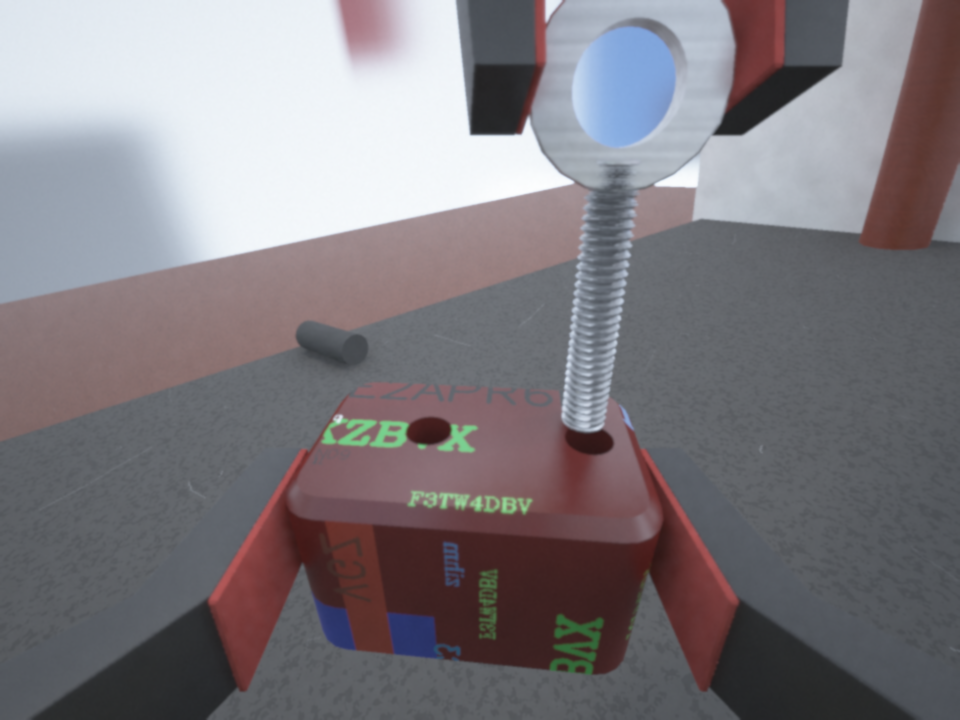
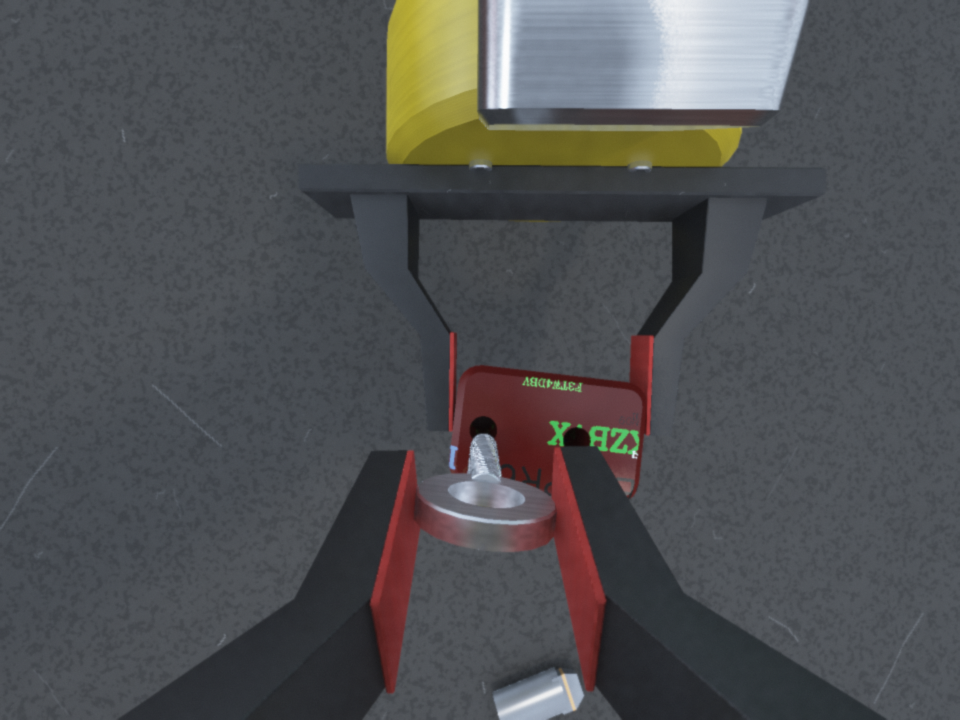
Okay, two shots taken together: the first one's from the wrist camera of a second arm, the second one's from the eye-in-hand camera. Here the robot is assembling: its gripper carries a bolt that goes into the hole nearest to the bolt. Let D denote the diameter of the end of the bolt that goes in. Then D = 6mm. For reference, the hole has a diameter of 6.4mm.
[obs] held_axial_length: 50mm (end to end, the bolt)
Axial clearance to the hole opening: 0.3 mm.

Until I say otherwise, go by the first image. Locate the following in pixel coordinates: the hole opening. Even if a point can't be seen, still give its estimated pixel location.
(589, 439)
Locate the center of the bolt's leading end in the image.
(582, 421)
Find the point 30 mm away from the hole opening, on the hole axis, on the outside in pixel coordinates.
(624, 202)
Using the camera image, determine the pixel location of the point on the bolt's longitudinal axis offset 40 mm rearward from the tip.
(625, 86)
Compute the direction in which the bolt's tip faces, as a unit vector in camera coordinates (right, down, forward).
[0.00, 0.90, 0.44]
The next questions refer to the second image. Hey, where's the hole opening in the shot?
(483, 430)
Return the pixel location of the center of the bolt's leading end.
(483, 446)
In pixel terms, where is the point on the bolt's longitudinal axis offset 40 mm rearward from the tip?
(485, 506)
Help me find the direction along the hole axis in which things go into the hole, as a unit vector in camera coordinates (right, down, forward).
[0.01, 0.03, 1.00]
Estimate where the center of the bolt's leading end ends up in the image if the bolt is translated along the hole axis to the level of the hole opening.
(483, 445)
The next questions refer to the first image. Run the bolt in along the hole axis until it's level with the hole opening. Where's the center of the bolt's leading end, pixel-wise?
(582, 422)
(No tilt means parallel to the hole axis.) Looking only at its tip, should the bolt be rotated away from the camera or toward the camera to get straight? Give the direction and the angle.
Away from the camera, 3°
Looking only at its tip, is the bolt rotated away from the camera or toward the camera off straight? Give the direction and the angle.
Toward the camera, 3°
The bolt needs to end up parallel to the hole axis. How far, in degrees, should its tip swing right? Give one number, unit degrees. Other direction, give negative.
0
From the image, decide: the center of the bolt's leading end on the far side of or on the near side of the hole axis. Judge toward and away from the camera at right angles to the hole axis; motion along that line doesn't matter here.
Far side
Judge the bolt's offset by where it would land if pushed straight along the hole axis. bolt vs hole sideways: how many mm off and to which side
1 mm, left
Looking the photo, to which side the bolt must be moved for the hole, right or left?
Right
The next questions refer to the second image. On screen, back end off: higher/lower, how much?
Lower, 3°
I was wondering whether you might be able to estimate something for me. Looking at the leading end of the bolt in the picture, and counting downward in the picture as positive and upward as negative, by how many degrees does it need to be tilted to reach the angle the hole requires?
+3°
